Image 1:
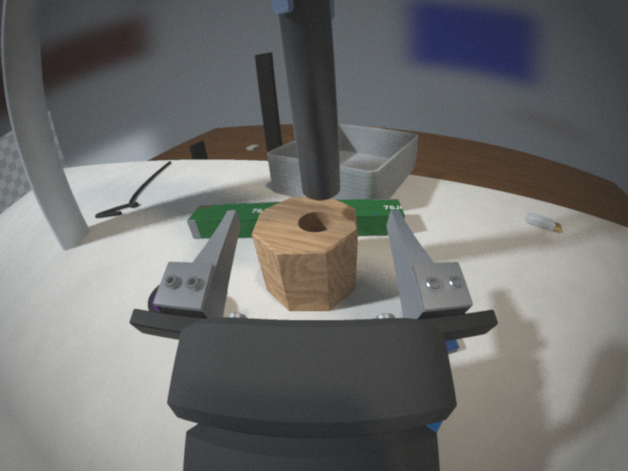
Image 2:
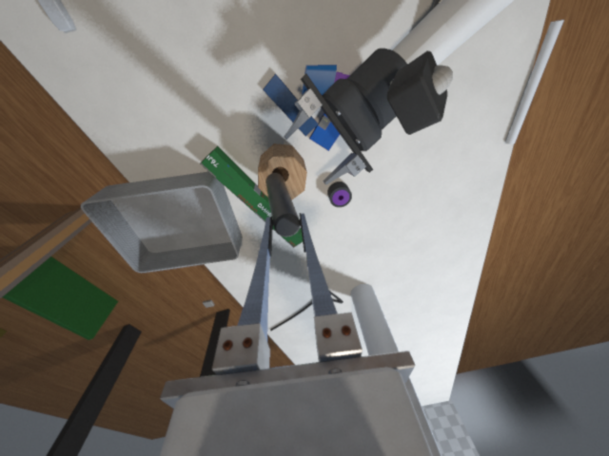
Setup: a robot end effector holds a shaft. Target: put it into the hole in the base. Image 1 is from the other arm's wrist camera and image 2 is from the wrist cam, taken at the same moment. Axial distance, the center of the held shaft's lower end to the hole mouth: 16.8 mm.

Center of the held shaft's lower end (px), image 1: (321, 191)
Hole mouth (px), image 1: (316, 221)
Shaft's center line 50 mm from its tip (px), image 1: (313, 106)
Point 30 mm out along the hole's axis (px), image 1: (312, 174)
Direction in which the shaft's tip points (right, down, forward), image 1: [0.08, 0.71, 0.70]
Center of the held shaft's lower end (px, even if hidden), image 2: (274, 181)
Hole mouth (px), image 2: (280, 175)
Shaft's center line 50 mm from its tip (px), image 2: (279, 198)
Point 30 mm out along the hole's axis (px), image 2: (280, 185)
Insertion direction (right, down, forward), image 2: [-0.09, -0.60, 0.80]
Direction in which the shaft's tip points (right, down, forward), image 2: [-0.21, -0.52, 0.83]
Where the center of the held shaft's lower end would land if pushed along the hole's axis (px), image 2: (274, 175)
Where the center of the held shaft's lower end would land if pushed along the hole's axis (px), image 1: (323, 216)
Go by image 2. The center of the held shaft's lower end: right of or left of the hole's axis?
Left
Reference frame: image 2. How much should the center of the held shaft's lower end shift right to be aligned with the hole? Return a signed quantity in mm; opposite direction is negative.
6.6
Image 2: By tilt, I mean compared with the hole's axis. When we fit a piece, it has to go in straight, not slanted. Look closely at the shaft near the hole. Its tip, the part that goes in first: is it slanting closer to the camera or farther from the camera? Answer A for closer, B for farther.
B
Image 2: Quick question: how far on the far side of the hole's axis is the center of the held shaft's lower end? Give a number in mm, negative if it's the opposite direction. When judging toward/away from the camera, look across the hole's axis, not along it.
1.0
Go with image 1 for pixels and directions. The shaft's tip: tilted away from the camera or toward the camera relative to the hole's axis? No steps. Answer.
Away
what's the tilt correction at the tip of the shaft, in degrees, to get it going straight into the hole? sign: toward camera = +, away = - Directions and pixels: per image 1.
+8°
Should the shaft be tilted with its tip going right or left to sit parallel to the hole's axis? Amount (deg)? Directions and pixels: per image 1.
Left, 1 degree
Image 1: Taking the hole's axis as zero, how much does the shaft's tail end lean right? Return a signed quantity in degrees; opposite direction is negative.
-1
